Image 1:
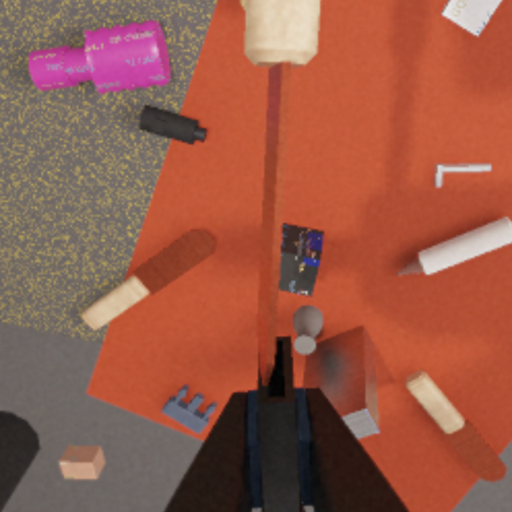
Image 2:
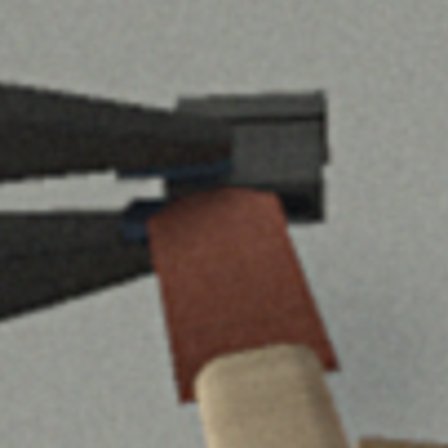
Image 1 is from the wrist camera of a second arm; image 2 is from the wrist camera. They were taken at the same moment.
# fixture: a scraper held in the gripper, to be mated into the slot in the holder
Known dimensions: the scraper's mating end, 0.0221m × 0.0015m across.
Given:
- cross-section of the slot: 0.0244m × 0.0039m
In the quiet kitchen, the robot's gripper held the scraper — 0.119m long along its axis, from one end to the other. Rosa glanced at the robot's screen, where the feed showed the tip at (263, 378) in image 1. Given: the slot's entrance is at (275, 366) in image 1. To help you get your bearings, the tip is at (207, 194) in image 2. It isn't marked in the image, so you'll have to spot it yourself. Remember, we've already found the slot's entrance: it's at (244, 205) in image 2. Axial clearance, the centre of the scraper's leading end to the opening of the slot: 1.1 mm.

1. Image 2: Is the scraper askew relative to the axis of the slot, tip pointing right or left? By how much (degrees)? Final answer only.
left, 10 degrees

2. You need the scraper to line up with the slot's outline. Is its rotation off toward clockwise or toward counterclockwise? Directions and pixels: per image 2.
It's off toward counterclockwise.

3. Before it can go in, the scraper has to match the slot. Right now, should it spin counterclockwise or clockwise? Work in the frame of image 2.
clockwise

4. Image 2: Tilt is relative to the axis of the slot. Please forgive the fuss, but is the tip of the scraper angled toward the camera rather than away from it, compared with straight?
Yes

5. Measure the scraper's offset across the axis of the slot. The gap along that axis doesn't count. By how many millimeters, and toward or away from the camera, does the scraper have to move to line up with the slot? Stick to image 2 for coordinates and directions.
1.4 mm away from the camera.

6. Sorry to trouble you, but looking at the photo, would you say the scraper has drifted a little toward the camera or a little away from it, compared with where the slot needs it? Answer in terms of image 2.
toward

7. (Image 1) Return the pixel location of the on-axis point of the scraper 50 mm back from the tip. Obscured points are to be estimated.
(275, 140)

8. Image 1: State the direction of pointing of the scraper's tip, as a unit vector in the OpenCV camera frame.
[-0.04, 0.95, 0.31]

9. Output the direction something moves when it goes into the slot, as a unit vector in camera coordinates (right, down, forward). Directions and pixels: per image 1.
[0.06, 0.89, 0.46]

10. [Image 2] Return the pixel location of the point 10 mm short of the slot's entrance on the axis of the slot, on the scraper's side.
(241, 224)

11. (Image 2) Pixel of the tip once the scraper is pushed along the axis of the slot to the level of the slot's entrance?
(207, 192)

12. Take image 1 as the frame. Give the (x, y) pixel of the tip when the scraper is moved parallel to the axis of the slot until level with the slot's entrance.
(263, 382)
